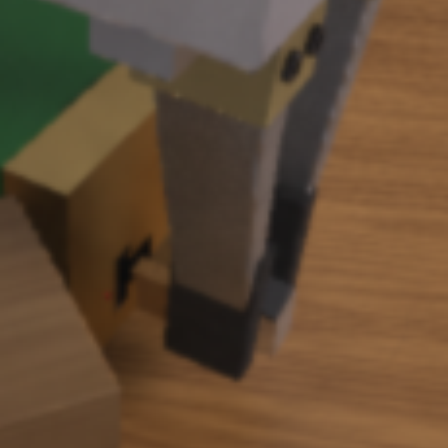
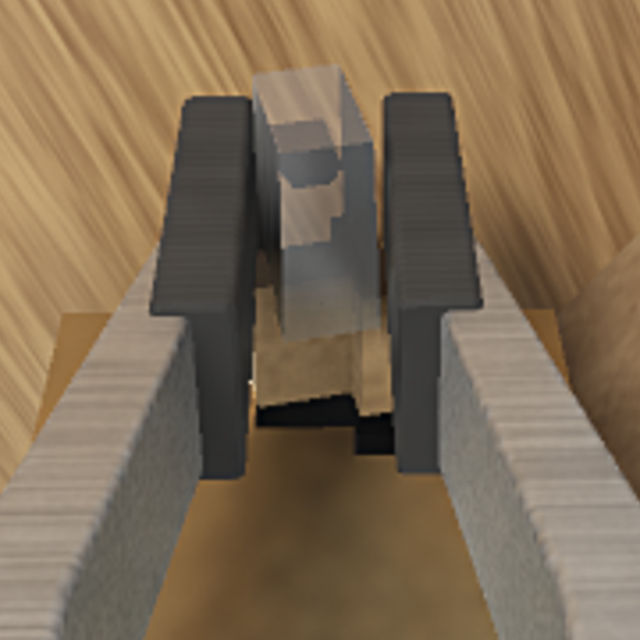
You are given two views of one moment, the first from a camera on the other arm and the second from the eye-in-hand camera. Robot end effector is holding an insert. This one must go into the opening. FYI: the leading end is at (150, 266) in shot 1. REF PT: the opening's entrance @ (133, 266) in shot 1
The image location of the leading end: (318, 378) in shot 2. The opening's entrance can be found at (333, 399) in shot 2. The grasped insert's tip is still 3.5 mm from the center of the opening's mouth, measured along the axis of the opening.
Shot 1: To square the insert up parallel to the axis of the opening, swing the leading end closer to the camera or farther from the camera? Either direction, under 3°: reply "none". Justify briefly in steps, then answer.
If it were straight, the insert would be seen about 70° from end-on
It's seen about 71° from end-on
Its tail end leans 71 - 70 = 1° farther from the camera, so its leading end points closer to the camera
So: none
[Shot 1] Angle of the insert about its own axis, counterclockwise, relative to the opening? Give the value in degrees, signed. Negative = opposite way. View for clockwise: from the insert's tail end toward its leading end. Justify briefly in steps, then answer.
Across its leading end, its midline runs from (135, 288) to (164, 244)
Matched to the opening, that would run from (134, 284) to (164, 249)
So it's rolled about 12° counterclockwise
So: 12
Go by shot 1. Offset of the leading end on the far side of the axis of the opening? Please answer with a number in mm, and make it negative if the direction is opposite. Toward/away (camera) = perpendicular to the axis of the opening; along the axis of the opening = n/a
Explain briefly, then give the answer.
Shot 1: leading end at (150, 266), opening at (133, 266)
Shot 2: leading end at (318, 378), opening at (333, 399)
Let g be the gap along the axis, d the offset away from shot 1's camera, and s the offset downward in shot 1
s ≈ -1.4 mm
In shot 1 it looks 3.5 mm out along the axis: 0.93 g + 0.36 d = 3.5
In shot 2 it looks -1.5 mm across the axis (right is positive): -0.69 d + 0.72 s = -1.5
Solving: g = 3.5 mm, d = 0.7 mm
So: 0.7
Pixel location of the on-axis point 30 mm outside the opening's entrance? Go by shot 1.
(250, 316)
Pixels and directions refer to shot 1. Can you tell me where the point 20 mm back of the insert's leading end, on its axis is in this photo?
(228, 299)
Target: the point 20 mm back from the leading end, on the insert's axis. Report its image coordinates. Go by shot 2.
(314, 224)
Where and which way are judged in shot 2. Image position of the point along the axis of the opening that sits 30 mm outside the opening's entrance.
(331, 168)
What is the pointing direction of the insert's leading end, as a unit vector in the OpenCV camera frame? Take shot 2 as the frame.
[0.01, 0.89, 0.46]
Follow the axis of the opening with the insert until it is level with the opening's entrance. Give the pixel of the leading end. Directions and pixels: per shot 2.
(318, 402)
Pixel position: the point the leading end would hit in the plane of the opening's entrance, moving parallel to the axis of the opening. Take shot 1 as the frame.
(137, 260)
